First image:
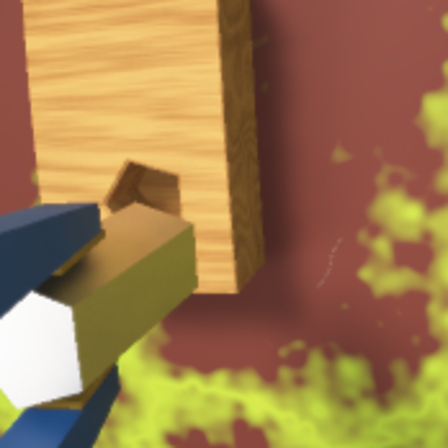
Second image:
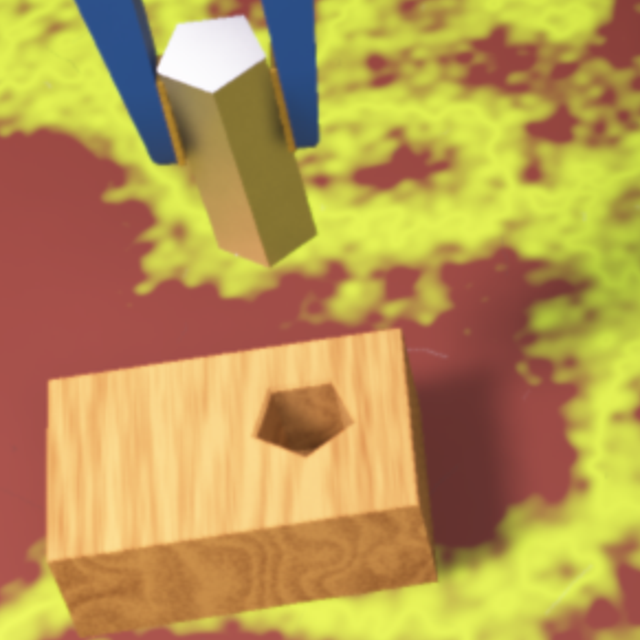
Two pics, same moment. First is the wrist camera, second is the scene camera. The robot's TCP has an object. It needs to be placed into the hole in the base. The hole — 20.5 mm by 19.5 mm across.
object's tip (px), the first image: (154, 254)
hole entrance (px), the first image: (145, 204)
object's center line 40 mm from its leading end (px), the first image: (54, 325)
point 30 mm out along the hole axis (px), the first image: (92, 239)
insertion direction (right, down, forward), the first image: [0.07, -0.32, 0.94]
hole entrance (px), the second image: (303, 415)
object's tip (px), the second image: (268, 229)
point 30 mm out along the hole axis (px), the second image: (275, 318)
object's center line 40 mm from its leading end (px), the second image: (222, 86)
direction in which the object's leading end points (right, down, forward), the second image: [0.05, 0.58, 0.81]
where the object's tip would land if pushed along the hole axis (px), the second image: (303, 355)
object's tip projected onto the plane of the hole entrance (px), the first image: (213, 206)

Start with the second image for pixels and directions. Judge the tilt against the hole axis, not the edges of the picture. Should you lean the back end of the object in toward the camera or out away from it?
away

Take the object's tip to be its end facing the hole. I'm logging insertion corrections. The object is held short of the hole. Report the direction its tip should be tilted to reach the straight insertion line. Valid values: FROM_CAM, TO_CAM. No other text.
TO_CAM

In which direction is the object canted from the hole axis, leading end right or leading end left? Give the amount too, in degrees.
right, 1.4°

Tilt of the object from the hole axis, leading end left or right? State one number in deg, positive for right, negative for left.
1.4

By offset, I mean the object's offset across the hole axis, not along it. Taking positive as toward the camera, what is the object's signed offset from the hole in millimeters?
-16.7 mm

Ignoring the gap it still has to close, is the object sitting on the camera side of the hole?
No

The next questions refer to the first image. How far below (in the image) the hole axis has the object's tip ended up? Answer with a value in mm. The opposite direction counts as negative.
0.5

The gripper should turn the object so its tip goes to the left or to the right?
So the tip goes to the left.

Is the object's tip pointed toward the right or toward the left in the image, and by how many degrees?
Toward the right, 1.9°
